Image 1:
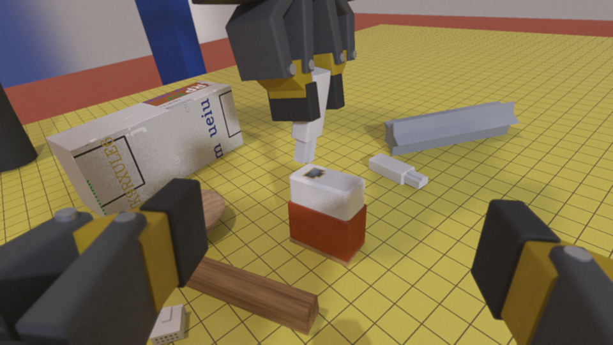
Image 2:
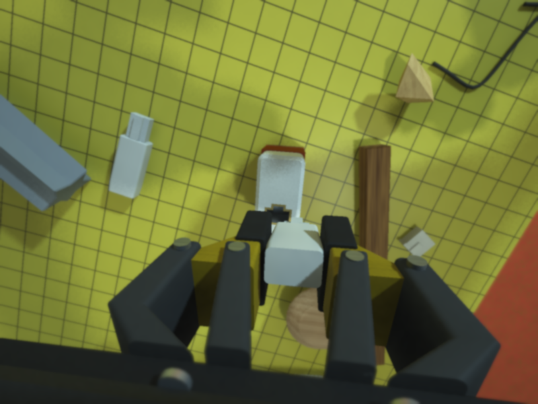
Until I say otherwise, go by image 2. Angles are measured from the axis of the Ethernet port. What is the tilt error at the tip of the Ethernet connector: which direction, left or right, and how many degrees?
Right, 2°

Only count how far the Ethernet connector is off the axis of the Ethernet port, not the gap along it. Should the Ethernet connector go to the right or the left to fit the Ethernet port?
It should go to the left.

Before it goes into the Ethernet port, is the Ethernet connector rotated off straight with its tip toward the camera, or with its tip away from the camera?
It's rotated with its tip away from the camera.

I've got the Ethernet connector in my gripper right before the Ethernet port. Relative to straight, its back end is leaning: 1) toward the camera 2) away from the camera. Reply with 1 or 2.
1

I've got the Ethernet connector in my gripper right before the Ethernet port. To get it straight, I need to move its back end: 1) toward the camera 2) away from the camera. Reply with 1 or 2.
2
